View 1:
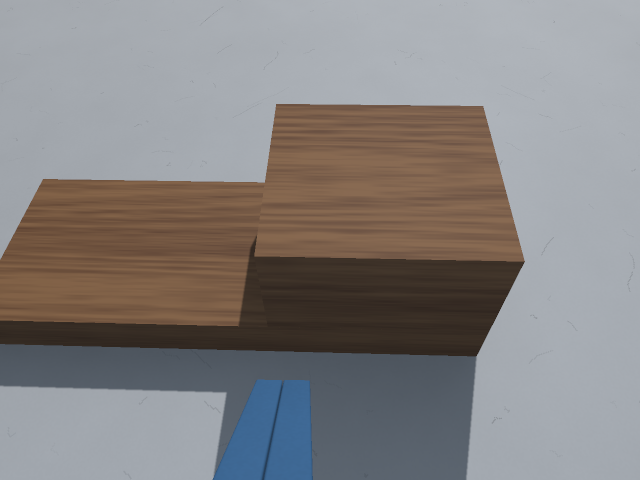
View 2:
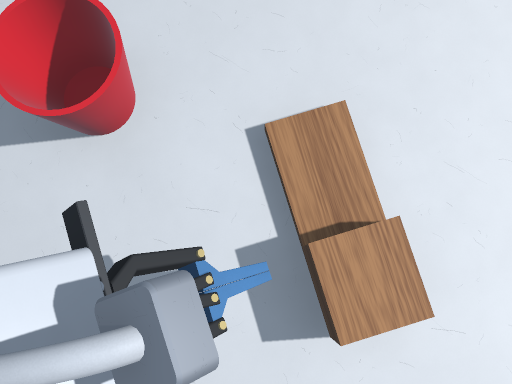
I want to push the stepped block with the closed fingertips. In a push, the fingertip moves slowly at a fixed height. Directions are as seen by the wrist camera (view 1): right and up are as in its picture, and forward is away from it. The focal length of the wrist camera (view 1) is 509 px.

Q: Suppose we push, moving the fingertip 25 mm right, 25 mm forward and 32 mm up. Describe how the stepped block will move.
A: It slides, and turns counterclockwise by about 10° (seen from above).

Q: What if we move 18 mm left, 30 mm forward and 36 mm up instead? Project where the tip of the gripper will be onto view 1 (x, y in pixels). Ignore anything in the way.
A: [225, 248]

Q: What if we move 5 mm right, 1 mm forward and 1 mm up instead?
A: [309, 412]

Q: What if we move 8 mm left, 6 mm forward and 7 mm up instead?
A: [249, 378]

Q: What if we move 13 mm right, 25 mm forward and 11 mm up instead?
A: [339, 344]
